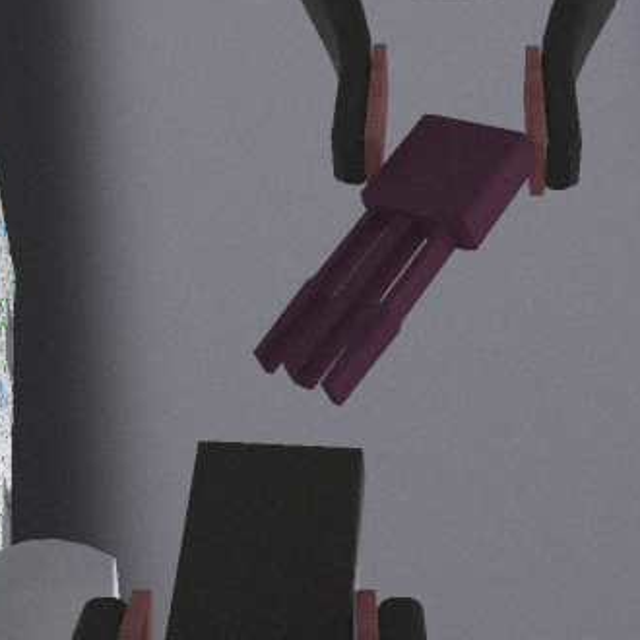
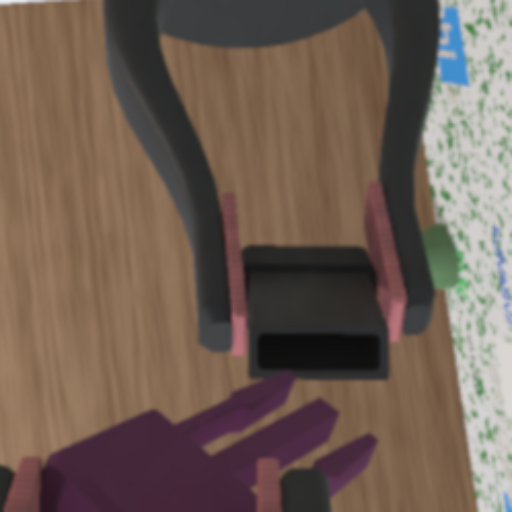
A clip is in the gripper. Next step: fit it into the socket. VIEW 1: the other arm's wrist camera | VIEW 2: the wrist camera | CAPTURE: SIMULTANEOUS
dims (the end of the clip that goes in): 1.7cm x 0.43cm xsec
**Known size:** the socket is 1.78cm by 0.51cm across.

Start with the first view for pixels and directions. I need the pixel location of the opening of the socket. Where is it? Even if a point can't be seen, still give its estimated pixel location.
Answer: (282, 458)
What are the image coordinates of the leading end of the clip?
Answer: (295, 378)
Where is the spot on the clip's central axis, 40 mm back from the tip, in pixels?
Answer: (455, 169)
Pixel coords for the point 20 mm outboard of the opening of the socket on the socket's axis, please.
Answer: (299, 311)
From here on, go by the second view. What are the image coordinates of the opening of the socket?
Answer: (319, 352)
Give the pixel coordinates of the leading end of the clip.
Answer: (325, 418)
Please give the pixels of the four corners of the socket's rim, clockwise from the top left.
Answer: (257, 332), (380, 333), (380, 371), (256, 370)
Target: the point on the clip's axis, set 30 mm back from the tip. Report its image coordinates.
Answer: (200, 489)
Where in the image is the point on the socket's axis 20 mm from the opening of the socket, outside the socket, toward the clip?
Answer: (328, 401)
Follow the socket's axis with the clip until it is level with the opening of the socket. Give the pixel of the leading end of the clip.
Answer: (319, 385)
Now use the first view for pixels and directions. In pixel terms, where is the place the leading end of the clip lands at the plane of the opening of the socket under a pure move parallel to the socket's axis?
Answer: (284, 473)
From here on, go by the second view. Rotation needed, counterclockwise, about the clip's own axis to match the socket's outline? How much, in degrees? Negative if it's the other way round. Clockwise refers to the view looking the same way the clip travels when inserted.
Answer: 24
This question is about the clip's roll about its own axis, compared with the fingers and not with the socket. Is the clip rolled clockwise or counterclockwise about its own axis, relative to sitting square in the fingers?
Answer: Clockwise
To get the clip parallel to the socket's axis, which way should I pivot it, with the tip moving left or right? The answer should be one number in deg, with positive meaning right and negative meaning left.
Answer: -31
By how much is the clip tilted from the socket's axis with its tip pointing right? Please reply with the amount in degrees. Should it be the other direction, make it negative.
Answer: 31
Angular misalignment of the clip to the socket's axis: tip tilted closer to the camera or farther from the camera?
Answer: Farther
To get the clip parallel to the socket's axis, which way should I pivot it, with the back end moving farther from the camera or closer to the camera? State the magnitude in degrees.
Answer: Farther, 10°
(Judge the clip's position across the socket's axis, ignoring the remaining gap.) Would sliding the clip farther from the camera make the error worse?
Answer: Yes
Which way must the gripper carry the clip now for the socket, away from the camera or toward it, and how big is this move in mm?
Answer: Toward the camera, 4.5 mm.
